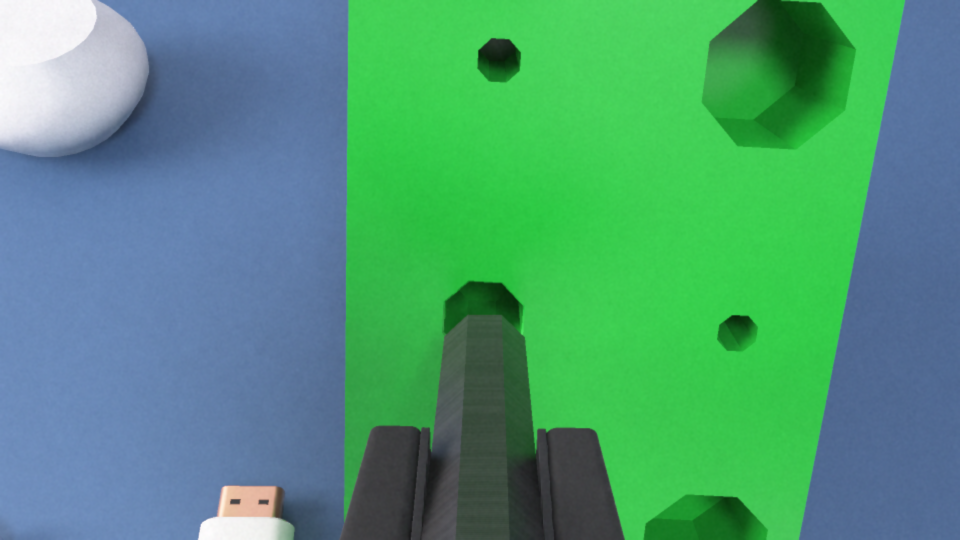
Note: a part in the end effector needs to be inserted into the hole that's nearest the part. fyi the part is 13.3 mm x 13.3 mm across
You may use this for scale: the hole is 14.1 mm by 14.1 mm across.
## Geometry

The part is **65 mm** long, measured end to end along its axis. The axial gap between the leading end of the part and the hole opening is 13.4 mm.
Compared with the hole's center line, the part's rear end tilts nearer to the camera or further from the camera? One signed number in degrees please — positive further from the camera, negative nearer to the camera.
-1
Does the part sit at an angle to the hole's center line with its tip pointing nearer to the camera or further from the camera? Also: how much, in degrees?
1° further
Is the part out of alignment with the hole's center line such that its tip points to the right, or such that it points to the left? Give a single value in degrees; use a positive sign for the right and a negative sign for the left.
0
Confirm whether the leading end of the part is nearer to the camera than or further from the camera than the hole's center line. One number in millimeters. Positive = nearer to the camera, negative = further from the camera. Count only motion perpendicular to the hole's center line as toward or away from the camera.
0.0
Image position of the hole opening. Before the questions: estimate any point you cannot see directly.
x=483, y=319
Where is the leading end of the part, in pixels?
x=484, y=350
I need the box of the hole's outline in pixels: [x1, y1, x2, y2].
[443, 282, 523, 355]
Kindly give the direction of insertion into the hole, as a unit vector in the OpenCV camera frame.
[0.01, -0.34, 0.94]
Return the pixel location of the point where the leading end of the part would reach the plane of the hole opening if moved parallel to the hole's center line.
x=484, y=319
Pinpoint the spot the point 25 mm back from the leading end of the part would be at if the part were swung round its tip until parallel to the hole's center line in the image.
x=483, y=422
